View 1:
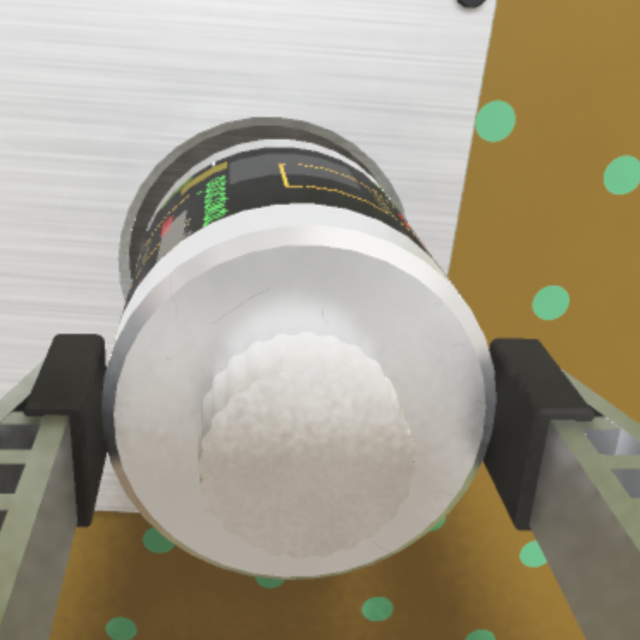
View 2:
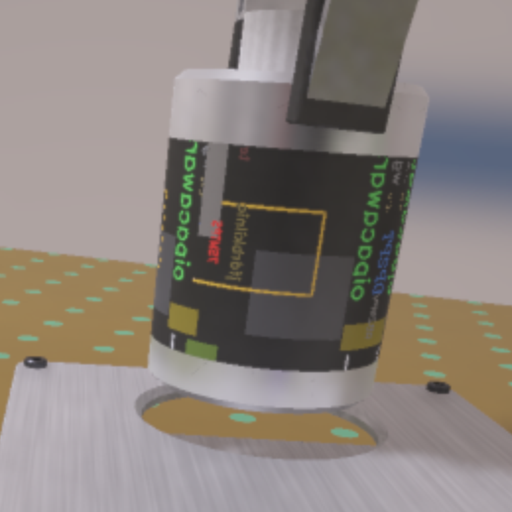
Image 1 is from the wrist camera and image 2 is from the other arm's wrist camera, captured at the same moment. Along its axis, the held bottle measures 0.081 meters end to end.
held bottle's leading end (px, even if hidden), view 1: (274, 274)
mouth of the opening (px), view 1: (265, 268)
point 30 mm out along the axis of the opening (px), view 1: (271, 316)
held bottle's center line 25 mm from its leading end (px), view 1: (281, 315)
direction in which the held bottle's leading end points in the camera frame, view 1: [-0.01, -0.42, 0.91]
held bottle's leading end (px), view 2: (257, 382)
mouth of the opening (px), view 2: (259, 415)
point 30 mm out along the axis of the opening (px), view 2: (276, 296)
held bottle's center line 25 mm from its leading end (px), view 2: (271, 281)
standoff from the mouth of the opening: 8.2 mm
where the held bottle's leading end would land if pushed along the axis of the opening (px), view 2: (252, 413)
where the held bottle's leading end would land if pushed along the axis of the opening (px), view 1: (272, 262)
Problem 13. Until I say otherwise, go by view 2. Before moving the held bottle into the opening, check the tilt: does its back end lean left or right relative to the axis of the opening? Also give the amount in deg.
0°
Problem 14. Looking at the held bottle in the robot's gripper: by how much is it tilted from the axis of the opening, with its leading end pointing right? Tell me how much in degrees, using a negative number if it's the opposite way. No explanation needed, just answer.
0
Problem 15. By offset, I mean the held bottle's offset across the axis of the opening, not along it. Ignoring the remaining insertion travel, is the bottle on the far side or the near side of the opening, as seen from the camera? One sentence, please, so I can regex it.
It is on the far side.
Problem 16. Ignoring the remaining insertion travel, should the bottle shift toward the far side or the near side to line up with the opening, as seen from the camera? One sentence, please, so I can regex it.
It should shift toward the near side.
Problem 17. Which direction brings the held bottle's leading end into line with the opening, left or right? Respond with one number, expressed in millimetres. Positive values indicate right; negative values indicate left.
+1.7
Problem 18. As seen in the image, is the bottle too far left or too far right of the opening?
Too far left
